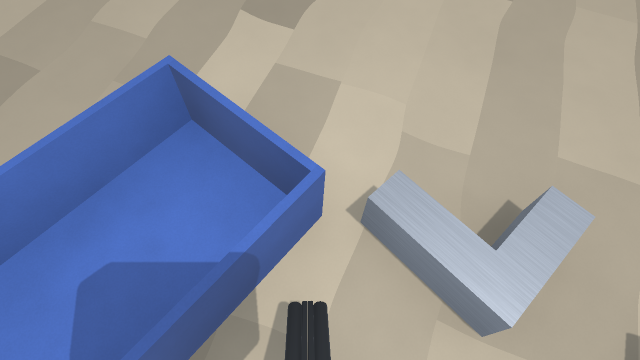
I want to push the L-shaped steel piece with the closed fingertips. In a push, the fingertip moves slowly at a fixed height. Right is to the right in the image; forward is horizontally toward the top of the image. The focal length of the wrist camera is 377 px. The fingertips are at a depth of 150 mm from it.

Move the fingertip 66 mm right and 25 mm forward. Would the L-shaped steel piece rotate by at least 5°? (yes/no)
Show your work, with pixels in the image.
The push goes from (307, 316) to (461, 256).
In the image, it goes mostly right.
The center of mass is at (474, 248).
The push's line passes through the center of mass.
Pushing right, through the center of mass, slides it with almost no turn.
Answer: no
